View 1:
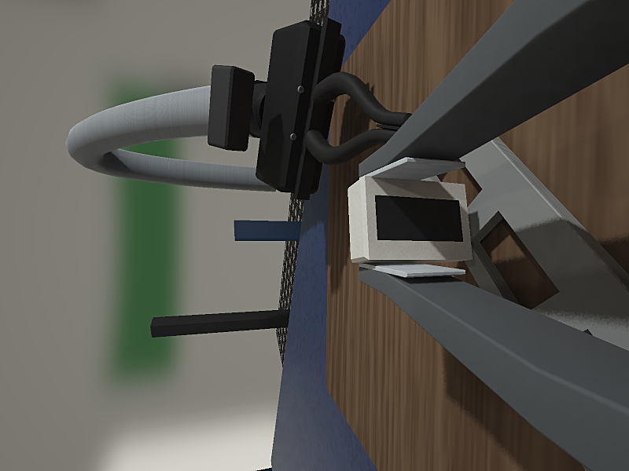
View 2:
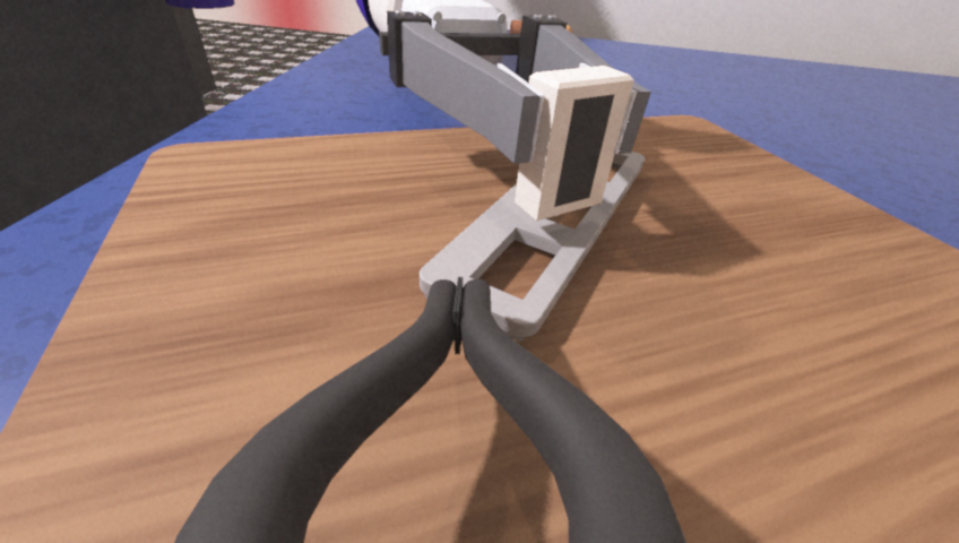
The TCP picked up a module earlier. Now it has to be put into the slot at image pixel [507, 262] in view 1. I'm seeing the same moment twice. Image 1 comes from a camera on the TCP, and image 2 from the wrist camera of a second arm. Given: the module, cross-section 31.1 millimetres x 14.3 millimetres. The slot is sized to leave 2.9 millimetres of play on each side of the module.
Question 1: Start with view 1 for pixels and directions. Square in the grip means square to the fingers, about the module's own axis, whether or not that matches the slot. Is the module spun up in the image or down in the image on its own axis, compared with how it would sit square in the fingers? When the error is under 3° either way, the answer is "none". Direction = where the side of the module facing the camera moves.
Up
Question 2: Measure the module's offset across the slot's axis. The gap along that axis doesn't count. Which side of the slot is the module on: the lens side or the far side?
the far side
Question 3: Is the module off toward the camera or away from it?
away
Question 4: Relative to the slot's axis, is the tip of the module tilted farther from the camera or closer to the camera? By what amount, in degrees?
Farther, 1°
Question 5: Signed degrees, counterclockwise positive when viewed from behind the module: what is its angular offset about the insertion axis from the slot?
-31
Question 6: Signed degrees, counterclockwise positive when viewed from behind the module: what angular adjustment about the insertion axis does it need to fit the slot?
+31
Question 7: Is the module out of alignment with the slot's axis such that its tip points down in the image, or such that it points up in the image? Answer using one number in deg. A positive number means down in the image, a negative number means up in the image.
1
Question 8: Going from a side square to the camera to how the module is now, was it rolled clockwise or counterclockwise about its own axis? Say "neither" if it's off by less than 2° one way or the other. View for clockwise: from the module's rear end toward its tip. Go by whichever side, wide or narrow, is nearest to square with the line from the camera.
Counterclockwise
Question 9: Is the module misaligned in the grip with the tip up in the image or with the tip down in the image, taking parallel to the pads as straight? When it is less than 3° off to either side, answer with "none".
none
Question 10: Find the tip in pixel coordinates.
(458, 224)
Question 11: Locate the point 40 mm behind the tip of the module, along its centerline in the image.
(373, 221)
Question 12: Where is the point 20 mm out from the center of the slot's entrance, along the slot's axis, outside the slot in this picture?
(464, 263)
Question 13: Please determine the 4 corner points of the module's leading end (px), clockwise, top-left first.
(445, 196), (465, 188), (472, 256), (451, 259)
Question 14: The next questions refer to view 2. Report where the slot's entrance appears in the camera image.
(567, 202)
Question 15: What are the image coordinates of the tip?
(558, 205)
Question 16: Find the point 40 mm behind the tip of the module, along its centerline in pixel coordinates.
(578, 99)
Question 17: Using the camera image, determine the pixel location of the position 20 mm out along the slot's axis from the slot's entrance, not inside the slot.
(577, 159)
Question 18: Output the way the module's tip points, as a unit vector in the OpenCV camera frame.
[-0.05, 0.78, 0.63]
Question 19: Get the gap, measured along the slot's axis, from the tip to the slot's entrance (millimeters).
9.5 mm
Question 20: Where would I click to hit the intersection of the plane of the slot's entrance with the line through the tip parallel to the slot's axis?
(553, 226)
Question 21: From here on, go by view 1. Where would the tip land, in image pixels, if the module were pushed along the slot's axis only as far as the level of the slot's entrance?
(476, 225)
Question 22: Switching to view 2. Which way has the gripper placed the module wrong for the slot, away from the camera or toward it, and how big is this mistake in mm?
Toward the camera, 21.3 mm.
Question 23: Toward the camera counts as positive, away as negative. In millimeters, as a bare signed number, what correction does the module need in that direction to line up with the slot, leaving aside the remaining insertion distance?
-21.3
